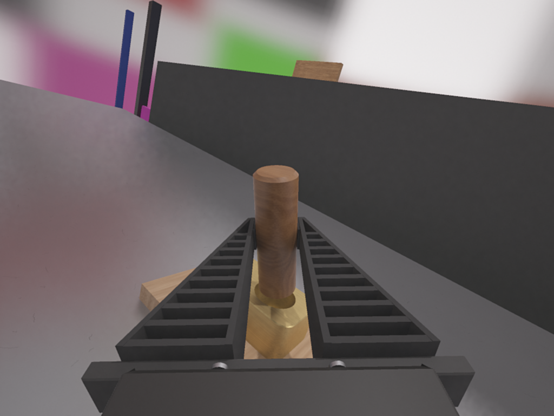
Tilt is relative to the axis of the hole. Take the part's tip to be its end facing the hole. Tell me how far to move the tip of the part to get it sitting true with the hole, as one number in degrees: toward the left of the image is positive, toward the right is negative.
14.7°
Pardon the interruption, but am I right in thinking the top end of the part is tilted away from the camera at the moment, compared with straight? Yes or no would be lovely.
No
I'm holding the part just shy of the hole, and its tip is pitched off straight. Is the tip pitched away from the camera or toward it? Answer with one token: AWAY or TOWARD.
AWAY
